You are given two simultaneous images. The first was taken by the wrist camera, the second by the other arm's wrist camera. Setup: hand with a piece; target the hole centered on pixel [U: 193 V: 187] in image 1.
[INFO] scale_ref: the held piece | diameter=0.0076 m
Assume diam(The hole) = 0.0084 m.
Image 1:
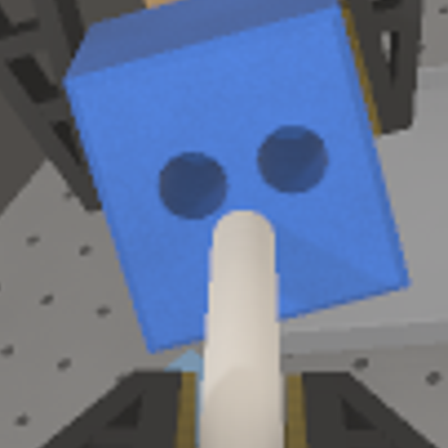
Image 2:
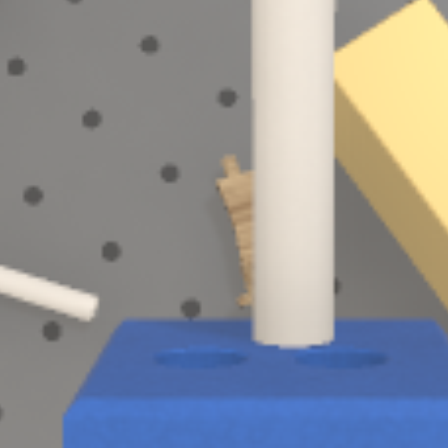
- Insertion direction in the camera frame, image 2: [0.00, 0.97, 0.25]
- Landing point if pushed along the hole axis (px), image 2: (293, 339)
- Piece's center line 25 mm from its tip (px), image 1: (242, 316)
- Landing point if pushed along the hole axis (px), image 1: (243, 239)
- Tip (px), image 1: (243, 239)
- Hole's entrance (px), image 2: (340, 357)
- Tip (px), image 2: (293, 338)
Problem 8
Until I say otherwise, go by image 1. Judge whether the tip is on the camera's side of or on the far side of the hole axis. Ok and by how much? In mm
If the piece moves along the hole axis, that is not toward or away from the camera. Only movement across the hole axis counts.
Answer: 6.2 mm to the far side
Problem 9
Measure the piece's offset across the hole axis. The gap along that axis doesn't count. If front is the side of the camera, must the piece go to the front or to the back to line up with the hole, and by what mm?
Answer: To the front, 6.2 mm.
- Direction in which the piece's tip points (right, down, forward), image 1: [-0.03, -0.29, 0.96]
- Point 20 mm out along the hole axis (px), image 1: (186, 242)
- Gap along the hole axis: 0.1 mm
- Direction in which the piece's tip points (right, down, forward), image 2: [0.00, 0.97, 0.25]
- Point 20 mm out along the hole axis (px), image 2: (342, 131)
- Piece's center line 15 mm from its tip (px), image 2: (293, 179)
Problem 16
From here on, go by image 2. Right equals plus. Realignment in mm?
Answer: 4.4 mm
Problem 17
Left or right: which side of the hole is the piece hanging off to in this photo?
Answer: left
